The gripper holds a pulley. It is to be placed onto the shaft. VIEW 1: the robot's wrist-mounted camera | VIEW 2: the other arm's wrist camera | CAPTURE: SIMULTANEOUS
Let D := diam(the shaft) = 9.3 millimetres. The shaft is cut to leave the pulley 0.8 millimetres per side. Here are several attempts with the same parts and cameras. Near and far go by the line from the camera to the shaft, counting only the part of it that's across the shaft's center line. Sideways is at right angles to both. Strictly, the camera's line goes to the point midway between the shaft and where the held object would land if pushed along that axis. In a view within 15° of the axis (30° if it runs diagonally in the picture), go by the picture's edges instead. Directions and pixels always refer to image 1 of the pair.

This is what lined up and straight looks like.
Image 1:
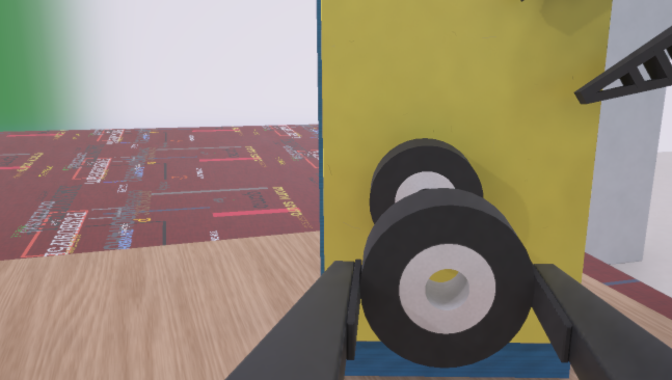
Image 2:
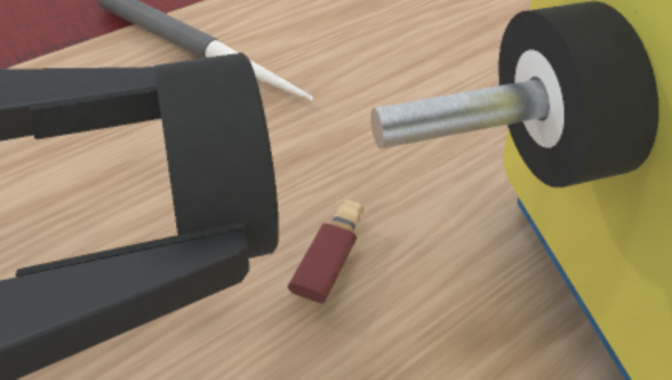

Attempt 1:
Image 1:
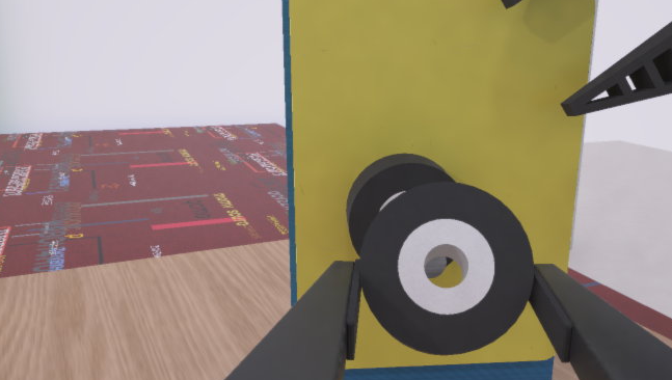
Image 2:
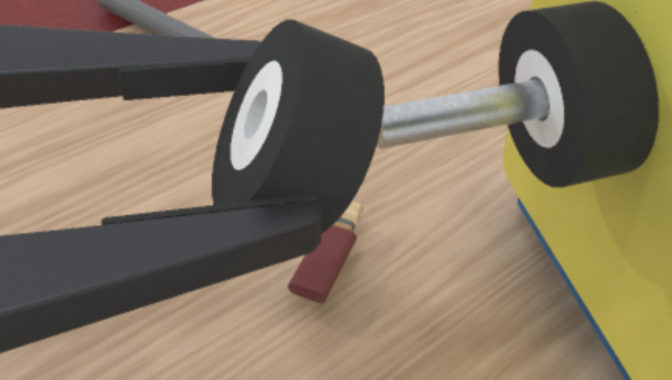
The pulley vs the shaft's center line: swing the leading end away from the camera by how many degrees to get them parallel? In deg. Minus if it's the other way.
-29.5
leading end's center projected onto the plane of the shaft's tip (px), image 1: (435, 262)
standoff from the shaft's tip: 1.03 cm

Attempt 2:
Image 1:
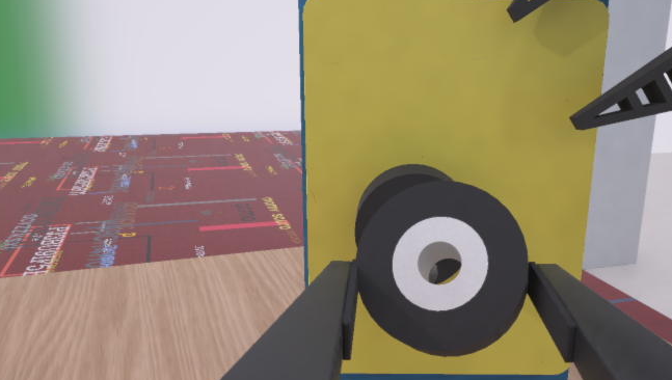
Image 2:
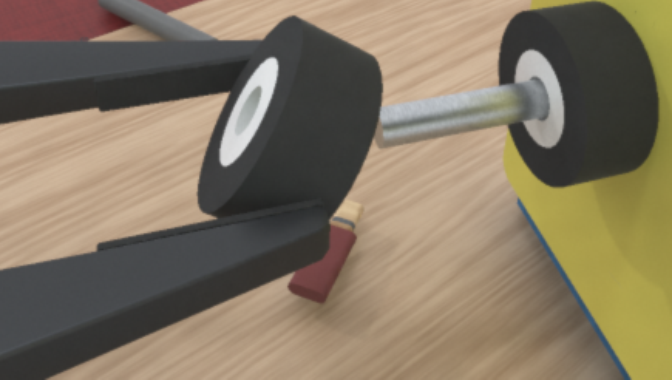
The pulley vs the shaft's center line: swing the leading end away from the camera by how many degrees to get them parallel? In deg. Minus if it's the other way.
-34.0
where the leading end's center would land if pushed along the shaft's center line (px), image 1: (443, 261)
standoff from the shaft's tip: 1.30 cm

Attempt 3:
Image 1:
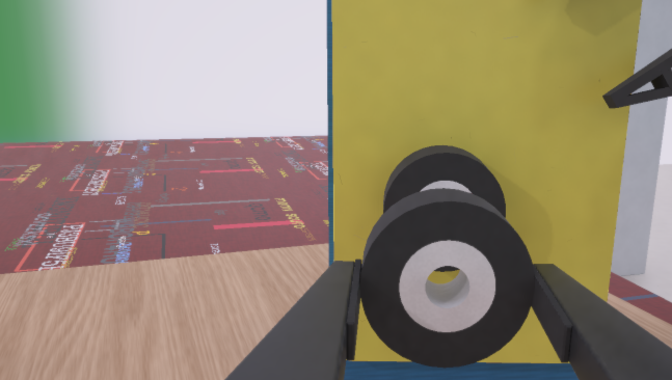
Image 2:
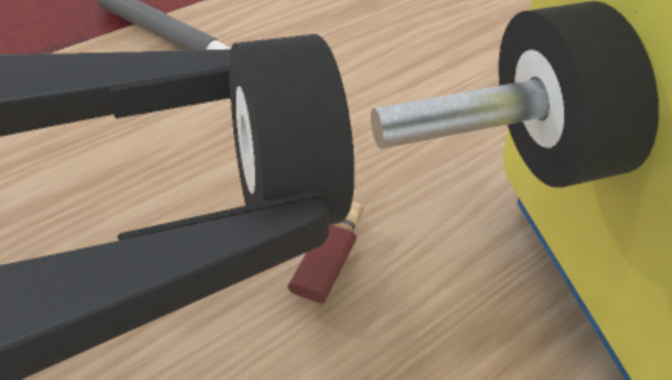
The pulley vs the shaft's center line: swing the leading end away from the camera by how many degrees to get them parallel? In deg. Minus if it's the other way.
-1.9
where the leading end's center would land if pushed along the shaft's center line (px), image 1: (438, 253)
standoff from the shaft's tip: 0.98 cm

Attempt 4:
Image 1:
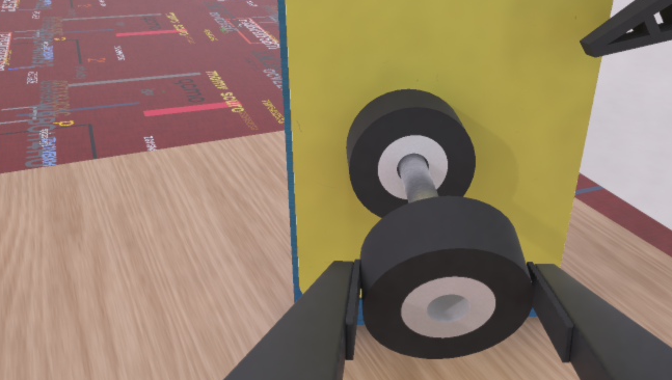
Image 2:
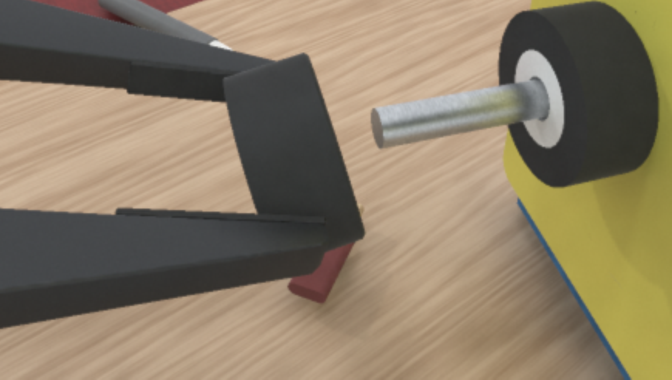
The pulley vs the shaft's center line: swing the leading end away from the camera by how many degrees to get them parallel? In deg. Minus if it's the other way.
11.8
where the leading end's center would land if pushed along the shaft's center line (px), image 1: (433, 236)
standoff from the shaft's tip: 0.94 cm

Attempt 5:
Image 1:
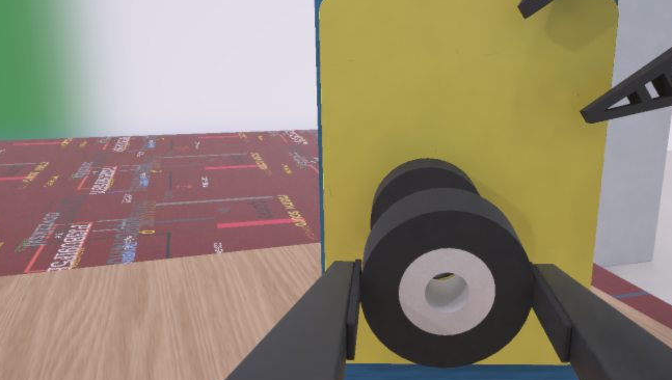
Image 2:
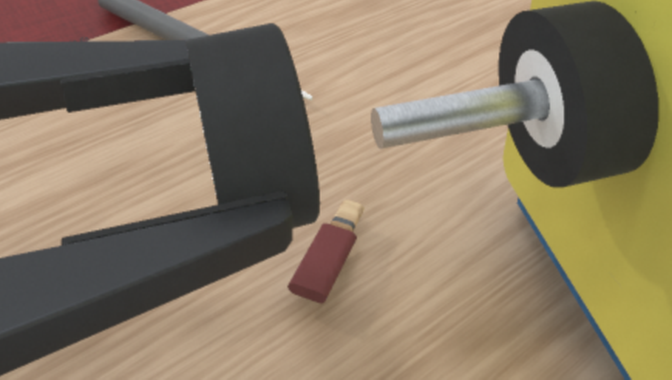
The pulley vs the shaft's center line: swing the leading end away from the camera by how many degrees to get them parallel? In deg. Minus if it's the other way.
3.8
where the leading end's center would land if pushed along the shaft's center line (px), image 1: (437, 241)
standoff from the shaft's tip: 1.85 cm
